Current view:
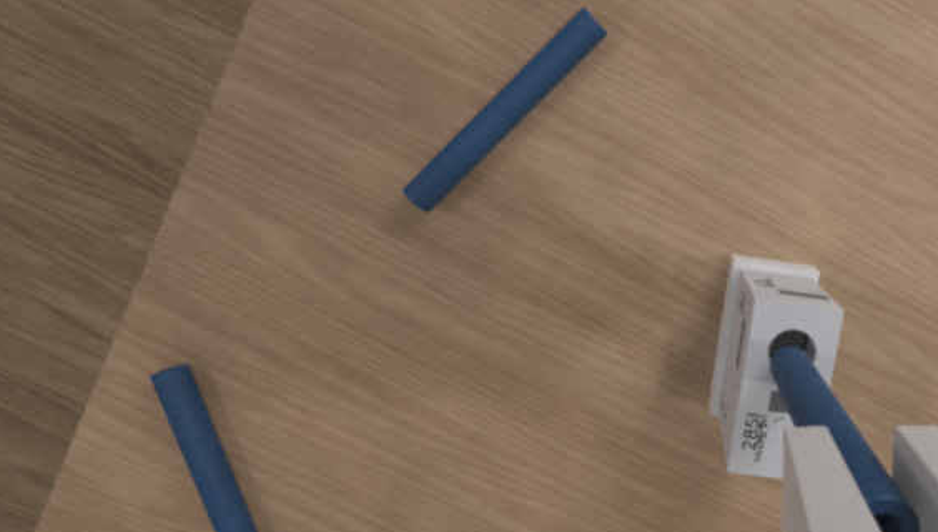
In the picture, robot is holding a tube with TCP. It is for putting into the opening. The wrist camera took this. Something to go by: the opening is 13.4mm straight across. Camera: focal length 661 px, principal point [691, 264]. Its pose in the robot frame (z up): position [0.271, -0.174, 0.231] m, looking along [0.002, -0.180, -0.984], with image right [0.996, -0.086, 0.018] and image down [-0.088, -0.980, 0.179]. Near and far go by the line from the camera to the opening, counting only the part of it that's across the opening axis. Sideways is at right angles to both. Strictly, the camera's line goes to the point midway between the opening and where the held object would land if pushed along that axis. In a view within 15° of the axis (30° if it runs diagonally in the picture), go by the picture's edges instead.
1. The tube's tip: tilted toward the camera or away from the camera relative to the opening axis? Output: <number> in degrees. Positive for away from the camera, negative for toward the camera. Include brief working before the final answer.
If it were straight, the tube would be seen about 21° from end-on
It's seen about 19° from end-on
Its rear end leans 21 - 19 = 2° toward the camera, so its tip points away from the camera
Answer: +2

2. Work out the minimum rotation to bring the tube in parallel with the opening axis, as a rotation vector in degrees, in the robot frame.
[2, 0, 0]

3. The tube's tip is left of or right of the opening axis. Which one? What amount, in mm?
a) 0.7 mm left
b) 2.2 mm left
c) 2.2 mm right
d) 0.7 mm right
b

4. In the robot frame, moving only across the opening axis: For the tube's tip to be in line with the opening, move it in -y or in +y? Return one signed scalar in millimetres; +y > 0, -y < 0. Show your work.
Move right ≈ 2.2 mm, along [0.92, 0.39, 0.00]
Move away from the camera ≈ -3.2 mm, along [0.39, -0.92, 0.00]
y: 2.2 × 0.39 + -3.2 × -0.92 = 3.8 mm
Answer: +3.8

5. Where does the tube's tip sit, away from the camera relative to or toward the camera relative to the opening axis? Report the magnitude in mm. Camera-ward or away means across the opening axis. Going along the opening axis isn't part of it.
Away, 3.2 mm

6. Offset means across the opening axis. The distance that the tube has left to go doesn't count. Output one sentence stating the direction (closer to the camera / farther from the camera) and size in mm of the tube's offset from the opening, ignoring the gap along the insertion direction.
The tube is 3.2 mm farther from the camera.
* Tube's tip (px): [790, 366]
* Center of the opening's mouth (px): [792, 352]
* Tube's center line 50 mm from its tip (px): [831, 439]
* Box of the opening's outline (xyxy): [767, 329, 816, 376]
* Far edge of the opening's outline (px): [802, 373]
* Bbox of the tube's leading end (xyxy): [769, 346, 810, 386]
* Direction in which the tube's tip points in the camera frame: [-0.02, -0.14, 0.99]
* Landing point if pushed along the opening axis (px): [789, 366]
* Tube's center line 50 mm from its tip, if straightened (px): [831, 449]
